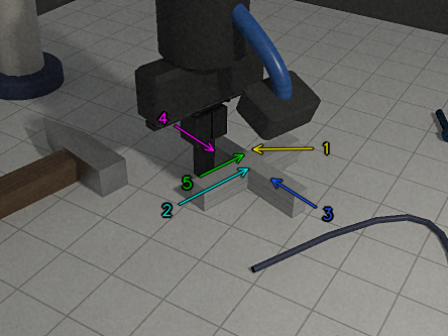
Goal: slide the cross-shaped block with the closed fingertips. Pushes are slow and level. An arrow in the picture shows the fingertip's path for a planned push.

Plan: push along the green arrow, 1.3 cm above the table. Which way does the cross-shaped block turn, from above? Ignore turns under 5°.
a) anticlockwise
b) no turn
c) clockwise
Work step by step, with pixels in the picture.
The push goes from (200, 176) to (242, 155).
In the picture, it goes mostly right.
The center of mass is at (248, 170).
The push's line passes above the center of mass.
Pushing right, above the center of mass, turns it clockwise.
Answer: c
